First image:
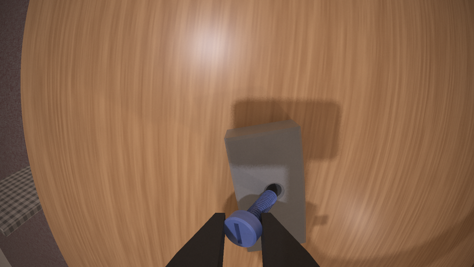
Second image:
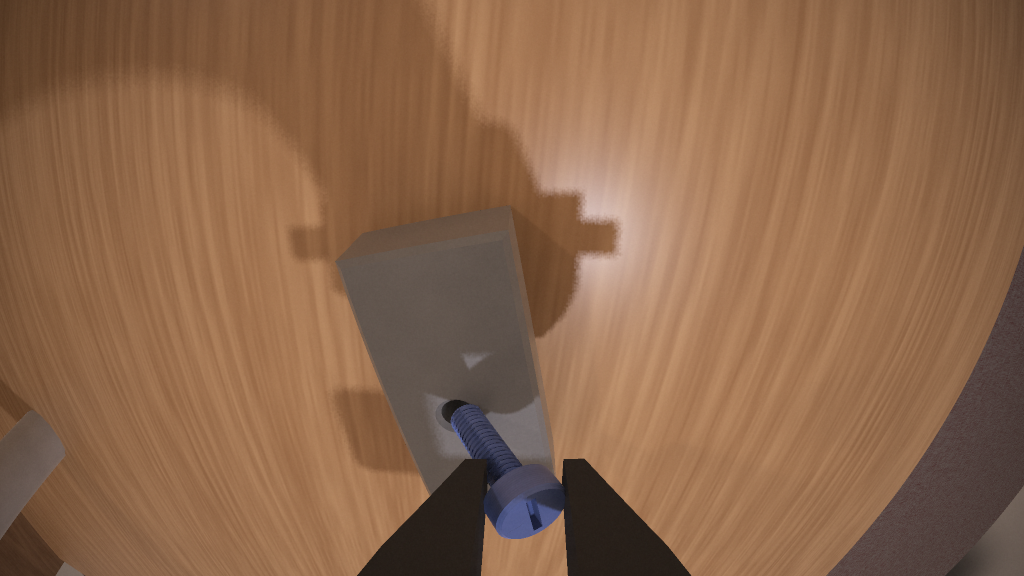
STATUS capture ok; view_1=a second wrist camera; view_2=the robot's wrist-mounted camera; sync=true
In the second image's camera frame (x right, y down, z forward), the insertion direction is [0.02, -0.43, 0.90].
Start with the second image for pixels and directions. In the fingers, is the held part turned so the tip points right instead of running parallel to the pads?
no
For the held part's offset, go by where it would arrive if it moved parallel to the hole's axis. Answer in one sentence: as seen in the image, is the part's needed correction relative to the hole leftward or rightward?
Its needed correction is leftward.
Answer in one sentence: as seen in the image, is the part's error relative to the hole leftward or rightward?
Its error is rightward.
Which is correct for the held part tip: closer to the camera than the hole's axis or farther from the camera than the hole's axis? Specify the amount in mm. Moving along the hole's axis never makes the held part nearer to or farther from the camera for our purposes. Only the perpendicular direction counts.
closer, 2.5 mm
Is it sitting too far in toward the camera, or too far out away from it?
Too far in toward the camera
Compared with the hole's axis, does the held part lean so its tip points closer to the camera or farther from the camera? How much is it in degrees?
farther, 7 degrees
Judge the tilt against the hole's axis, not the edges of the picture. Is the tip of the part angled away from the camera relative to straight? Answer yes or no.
yes
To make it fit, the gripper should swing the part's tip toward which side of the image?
Right
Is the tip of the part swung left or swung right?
It's swung left.
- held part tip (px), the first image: [270, 196]
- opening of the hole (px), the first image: [274, 191]
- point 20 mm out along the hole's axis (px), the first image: [278, 209]
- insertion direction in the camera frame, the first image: [0.03, -0.24, 0.97]
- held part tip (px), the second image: [465, 417]
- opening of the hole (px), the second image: [457, 416]
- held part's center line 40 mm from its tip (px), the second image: [533, 513]
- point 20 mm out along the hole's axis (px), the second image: [449, 465]
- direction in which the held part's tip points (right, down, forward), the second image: [-0.46, -0.36, 0.81]
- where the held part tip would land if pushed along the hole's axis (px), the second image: [466, 411]
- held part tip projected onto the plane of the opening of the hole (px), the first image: [269, 194]
